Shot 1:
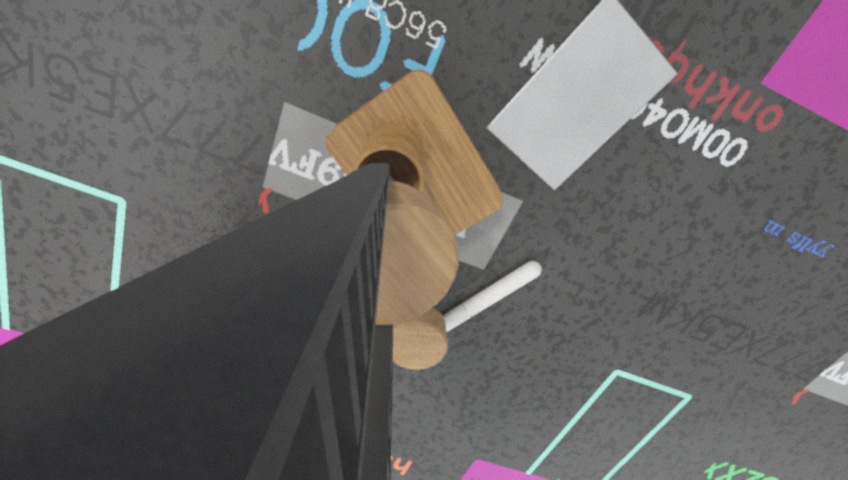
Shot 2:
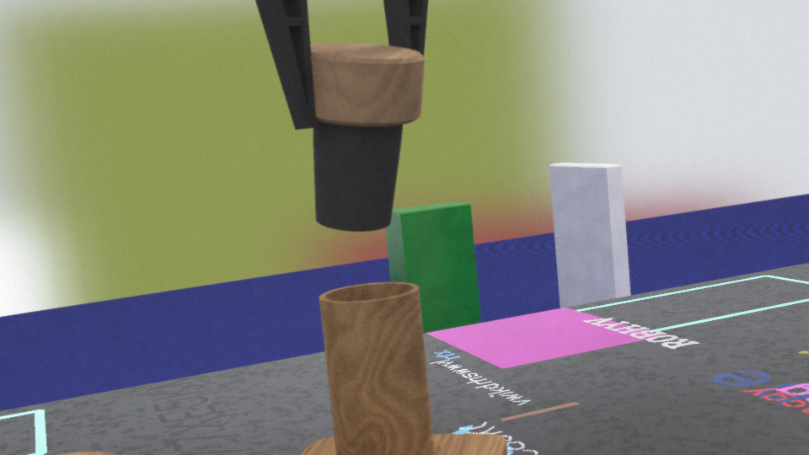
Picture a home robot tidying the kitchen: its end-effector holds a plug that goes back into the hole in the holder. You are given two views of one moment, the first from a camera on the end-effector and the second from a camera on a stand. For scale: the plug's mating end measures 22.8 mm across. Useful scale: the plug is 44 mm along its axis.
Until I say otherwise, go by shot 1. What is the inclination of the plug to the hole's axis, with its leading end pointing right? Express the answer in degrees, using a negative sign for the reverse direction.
-13
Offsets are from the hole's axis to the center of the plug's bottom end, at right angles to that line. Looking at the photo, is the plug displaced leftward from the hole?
Yes
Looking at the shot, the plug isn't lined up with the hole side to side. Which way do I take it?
Right
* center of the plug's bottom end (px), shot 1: [368, 197]
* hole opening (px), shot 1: [387, 181]
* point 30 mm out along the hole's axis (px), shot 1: [379, 215]
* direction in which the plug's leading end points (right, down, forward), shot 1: [-0.24, -0.46, 0.86]
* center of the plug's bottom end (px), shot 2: [353, 220]
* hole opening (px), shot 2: [369, 291]
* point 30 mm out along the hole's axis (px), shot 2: [357, 177]
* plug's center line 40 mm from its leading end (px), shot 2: [360, 68]
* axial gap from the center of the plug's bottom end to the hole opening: 18.8 mm
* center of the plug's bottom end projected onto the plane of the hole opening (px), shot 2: [360, 289]
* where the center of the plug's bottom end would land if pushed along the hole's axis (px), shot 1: [374, 178]
